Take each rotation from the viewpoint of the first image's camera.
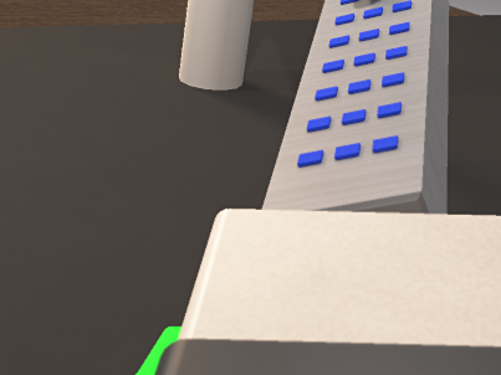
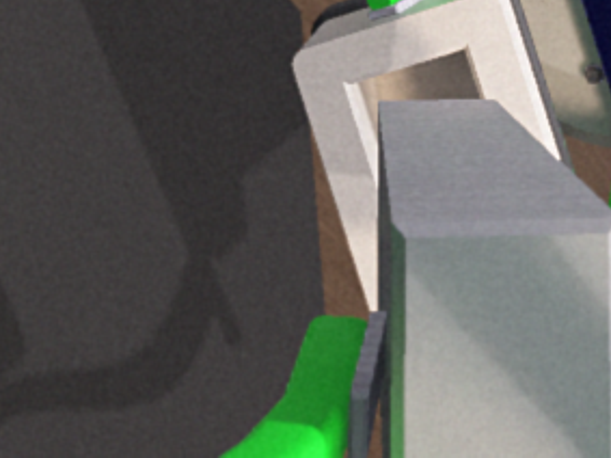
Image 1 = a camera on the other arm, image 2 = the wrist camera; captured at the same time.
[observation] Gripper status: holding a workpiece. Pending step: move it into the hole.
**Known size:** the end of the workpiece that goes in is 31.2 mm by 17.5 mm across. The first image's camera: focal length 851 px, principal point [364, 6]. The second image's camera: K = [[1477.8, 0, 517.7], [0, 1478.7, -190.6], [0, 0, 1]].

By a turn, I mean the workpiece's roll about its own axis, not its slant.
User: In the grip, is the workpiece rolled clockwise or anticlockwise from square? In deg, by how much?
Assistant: 3° clockwise
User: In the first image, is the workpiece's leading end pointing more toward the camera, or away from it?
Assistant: Toward
